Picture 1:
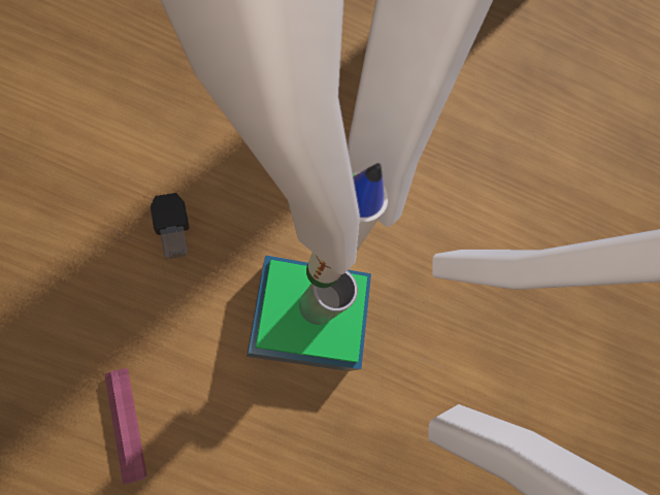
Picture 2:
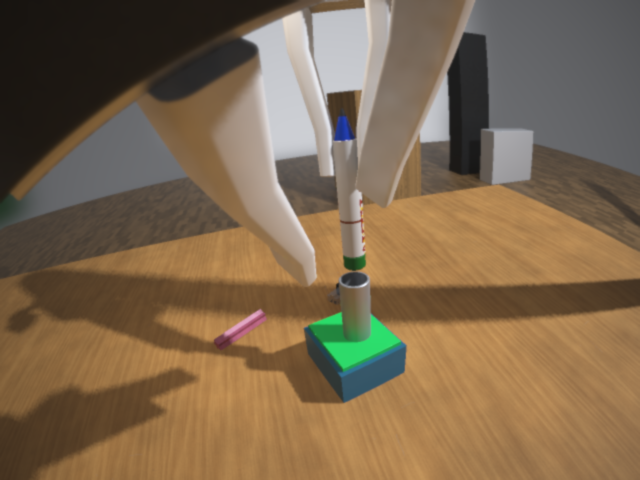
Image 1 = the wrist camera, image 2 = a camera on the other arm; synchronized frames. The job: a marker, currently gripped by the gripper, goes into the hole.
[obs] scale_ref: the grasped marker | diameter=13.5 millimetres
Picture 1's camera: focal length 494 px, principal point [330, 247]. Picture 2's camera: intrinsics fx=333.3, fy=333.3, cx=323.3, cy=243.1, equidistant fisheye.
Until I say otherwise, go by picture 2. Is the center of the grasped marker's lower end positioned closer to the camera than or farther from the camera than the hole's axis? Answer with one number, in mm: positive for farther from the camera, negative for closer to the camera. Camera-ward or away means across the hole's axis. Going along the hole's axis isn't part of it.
8
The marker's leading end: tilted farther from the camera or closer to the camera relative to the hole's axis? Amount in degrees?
3° closer
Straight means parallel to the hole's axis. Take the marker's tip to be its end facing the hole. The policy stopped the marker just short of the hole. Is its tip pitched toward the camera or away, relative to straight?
Its tip is pitched toward the camera.
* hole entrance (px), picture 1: [335, 288]
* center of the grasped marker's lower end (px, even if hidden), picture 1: [322, 272]
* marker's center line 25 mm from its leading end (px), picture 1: [332, 253]
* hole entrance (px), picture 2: [354, 278]
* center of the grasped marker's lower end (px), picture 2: [354, 266]
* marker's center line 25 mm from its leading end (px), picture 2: [352, 227]
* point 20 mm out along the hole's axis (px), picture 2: [352, 248]
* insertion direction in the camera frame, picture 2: [0.10, 0.90, 0.43]
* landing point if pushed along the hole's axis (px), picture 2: [355, 271]
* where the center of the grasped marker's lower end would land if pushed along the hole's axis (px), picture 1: [321, 274]
